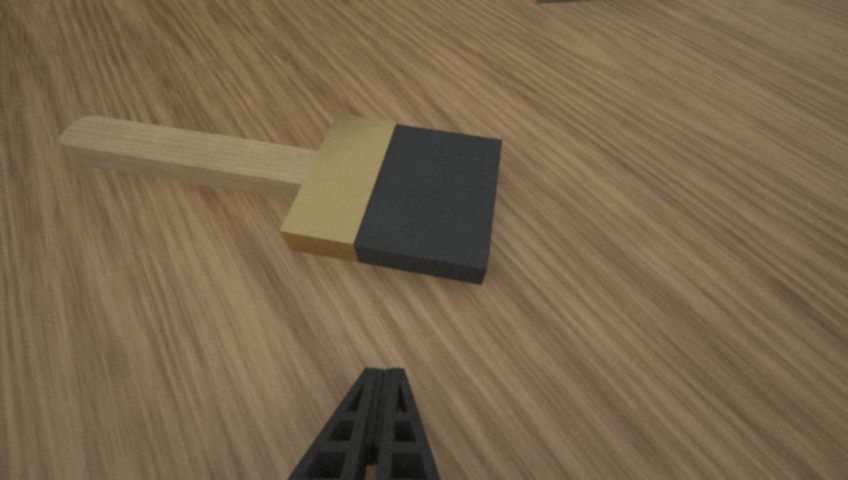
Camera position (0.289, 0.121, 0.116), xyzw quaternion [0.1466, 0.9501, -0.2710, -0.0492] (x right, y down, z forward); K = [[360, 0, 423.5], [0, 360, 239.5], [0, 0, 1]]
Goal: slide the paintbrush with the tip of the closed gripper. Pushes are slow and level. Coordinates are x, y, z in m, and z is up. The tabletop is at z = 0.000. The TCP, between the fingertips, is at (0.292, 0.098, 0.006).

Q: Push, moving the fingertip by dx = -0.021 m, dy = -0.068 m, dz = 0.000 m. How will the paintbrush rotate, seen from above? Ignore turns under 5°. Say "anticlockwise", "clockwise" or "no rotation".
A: anticlockwise
